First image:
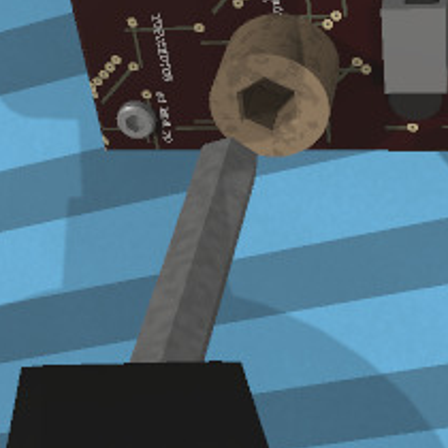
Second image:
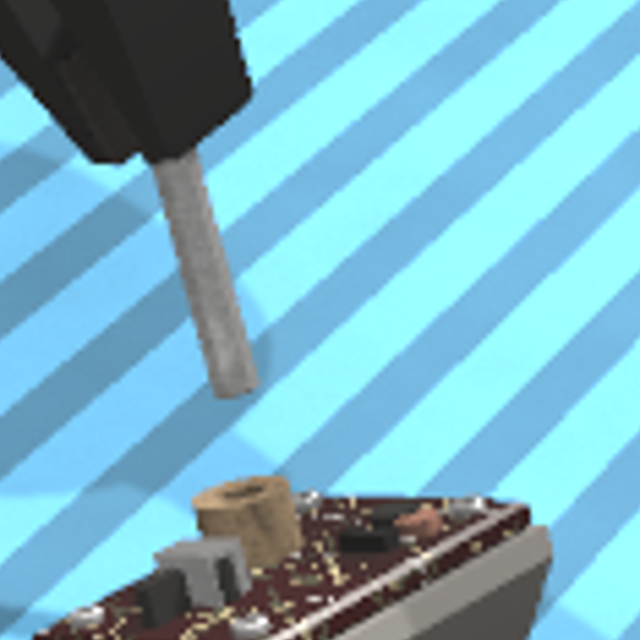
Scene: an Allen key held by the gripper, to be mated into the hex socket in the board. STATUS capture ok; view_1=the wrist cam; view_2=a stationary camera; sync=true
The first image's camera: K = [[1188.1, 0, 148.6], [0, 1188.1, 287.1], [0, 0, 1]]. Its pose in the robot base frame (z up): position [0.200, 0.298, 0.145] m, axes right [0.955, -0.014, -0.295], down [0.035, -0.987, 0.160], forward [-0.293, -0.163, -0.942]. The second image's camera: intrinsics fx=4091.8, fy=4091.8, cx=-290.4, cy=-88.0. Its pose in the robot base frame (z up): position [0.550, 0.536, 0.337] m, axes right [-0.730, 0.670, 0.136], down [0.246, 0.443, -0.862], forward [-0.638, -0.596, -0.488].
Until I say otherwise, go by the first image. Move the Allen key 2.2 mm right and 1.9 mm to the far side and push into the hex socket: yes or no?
No. Swing the Allen key's rear end 2 degrees to the near side, pivoting on its tip. Twist it 12 degrees counterclockwise, as seen from its rear end. Then make that move, and guide it straight in.
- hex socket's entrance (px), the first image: (268, 107)
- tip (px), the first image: (230, 159)
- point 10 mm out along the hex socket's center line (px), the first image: (252, 161)
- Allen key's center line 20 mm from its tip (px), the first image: (186, 301)
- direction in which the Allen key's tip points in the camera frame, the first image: [0.24, -0.69, 0.68]
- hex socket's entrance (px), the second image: (240, 491)
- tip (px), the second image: (237, 393)
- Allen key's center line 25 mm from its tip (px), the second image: (188, 210)
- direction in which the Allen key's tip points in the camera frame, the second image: [0.27, 0.96, 0.06]
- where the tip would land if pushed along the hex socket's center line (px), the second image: (260, 488)
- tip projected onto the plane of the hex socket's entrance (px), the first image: (254, 87)
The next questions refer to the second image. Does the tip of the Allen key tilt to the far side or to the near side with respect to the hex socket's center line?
near side
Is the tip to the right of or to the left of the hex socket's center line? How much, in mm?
right, 2.7 mm
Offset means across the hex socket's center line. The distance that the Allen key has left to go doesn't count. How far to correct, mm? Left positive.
2.7 mm
